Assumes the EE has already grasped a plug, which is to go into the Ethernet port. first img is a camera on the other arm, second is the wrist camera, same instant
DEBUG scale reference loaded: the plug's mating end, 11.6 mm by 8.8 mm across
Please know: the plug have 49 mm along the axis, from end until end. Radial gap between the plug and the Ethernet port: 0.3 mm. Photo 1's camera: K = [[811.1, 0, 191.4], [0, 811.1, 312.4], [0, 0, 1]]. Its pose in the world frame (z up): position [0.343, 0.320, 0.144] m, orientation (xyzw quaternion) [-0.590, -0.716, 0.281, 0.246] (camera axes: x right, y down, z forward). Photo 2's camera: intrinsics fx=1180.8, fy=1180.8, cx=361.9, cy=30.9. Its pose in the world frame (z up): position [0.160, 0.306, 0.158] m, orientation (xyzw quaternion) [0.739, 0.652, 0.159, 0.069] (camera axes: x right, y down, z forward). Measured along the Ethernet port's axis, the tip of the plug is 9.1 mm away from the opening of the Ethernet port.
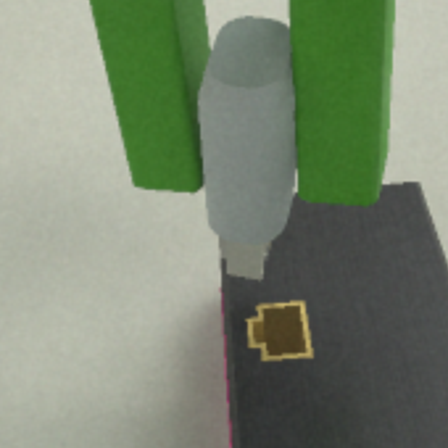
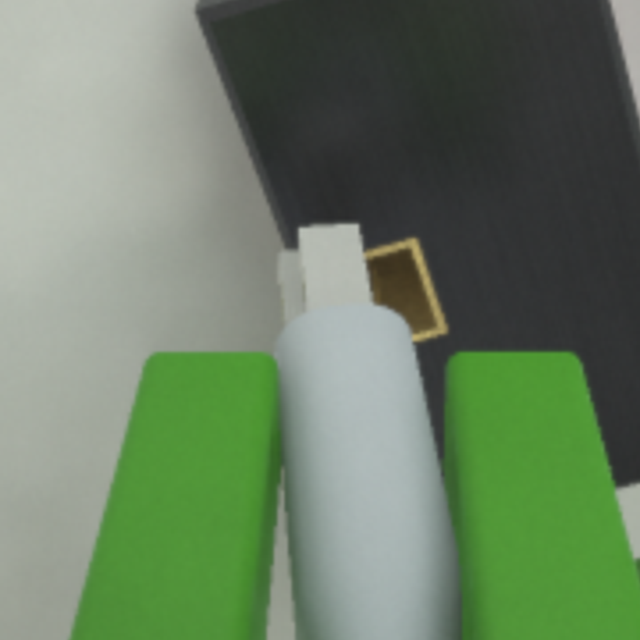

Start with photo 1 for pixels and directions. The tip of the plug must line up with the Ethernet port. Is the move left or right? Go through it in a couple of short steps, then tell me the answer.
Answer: Leading end at [251, 253], Ethernet port at [284, 330]
Gap along the axis ≈ 9.1 mm
Pushed straight in, it lands at [253, 287]
Its miss has a component of 27.7 px left
Scale that way ≈ 5.18 px/mm
Offset = 27.7 / 5.18 = 5.3 mm
Answer: right
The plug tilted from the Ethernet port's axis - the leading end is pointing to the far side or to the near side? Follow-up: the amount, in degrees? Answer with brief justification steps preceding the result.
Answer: If it were straight, the plug would be seen about 48° from end-on
It's seen about 35° from end-on
Its rear end leans 48 - 35 = 13° to the near side, so its leading end points to the far side
Answer: far side, 13°
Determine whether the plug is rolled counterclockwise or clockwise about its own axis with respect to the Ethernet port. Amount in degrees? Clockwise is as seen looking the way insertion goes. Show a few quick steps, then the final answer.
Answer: Across its leading end, its midline runs from [228, 249] to [273, 257]
Matched to the Ethernet port, that would run from [228, 254] to [274, 251]
So it's rolled about 17° clockwise
Answer: clockwise, 17°
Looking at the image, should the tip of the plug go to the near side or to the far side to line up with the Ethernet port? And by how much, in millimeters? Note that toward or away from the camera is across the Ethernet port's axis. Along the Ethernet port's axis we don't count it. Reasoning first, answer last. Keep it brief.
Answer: Photo 1: leading end at [251, 253], Ethernet port at [284, 330]
Photo 2: leading end at [328, 263], Ethernet port at [396, 295]
Let g be the gap along the axis, d the offset away from photo 1's camera, and s the offset to the right in photo 1
s ≈ -5.3 mm
In photo 1 it looks 15.0 mm out along the axis: 0.67 g + 0.74 d + 0.02 s = 15.0
In photo 2 it looks -4.2 mm out along the axis: 0.55 g - 0.82 d - 0.15 s = -4.2
Solving: g = 9.1 mm, d = 12.2 mm
Answer: near side, 12.2 mm
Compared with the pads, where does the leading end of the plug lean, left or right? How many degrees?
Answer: left, 7°
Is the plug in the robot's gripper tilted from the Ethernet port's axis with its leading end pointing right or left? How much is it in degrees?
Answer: left, 3°
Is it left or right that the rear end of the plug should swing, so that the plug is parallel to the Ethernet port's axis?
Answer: left
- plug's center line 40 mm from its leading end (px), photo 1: [251, 98]
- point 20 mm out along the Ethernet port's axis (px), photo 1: [280, 251]
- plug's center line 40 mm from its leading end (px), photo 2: [375, 590]
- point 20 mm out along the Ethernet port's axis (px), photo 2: [405, 399]
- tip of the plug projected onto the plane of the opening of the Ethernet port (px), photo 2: [328, 222]
